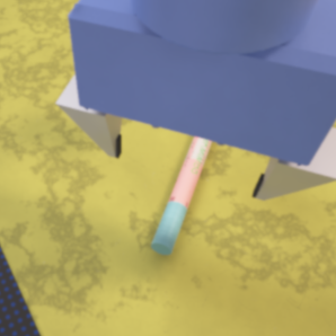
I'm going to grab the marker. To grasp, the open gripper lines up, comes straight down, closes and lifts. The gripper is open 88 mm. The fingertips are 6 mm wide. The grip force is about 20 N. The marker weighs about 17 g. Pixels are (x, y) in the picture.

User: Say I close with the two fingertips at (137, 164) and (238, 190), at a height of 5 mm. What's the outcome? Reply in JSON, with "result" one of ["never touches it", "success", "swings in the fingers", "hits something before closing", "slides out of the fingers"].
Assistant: {"result": "success"}
